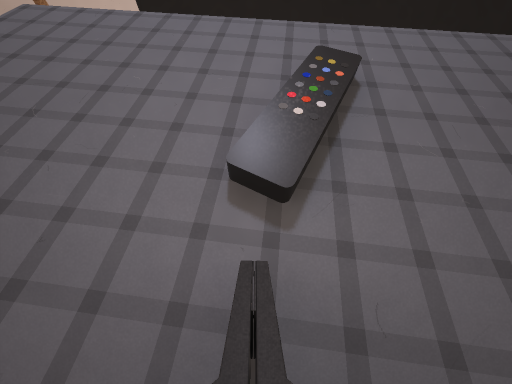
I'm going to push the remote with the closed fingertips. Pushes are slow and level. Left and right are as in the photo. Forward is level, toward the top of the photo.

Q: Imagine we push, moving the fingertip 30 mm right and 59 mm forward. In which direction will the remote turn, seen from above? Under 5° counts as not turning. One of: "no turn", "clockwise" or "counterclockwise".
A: no turn
